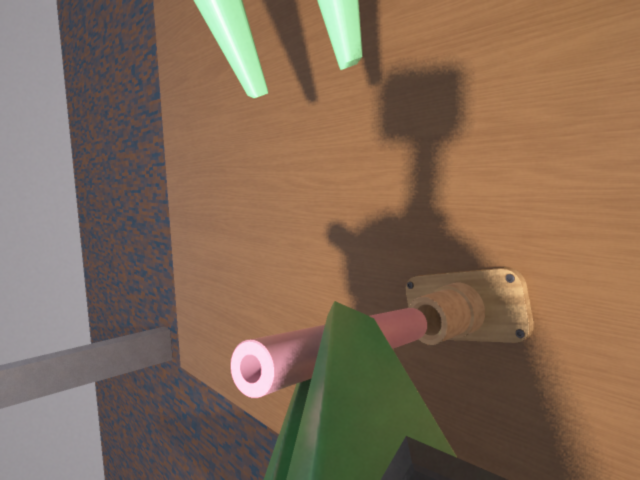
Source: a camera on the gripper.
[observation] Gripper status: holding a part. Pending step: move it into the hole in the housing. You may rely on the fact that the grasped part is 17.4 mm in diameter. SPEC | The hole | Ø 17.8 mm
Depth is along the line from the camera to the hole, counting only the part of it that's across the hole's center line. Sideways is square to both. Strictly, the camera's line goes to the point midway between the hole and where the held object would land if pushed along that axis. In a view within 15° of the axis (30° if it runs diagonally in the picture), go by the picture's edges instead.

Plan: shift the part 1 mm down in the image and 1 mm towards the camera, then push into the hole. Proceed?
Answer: Not yet. That move goes the wrong way. Swing the part's tail end 19° away from the camera, pivoting on its tip. Move the part 1 mm down in the image and 1 mm away from the camera. Then guide it straight in.
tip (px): (411, 324)
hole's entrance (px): (426, 320)
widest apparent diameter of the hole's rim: 33 px
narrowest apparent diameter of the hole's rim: 24 px
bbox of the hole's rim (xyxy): [413, 305, 439, 336]
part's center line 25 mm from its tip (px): (392, 329)

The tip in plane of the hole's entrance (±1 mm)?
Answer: no
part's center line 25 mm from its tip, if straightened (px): (380, 335)
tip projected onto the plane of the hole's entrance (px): (426, 318)
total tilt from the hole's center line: 19°
